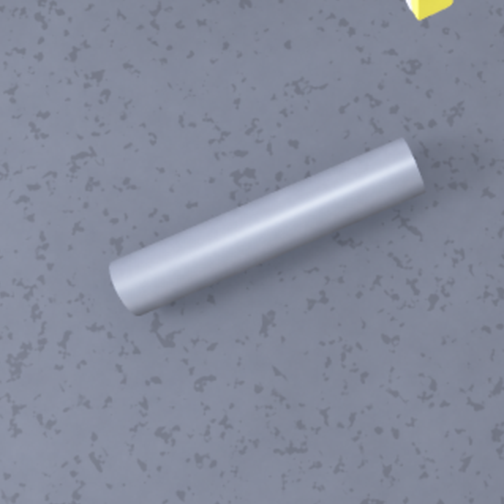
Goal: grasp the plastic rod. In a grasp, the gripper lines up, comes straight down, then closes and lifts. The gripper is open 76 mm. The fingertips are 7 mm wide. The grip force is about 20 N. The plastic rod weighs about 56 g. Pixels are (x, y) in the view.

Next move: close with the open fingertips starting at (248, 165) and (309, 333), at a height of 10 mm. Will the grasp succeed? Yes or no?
Yes
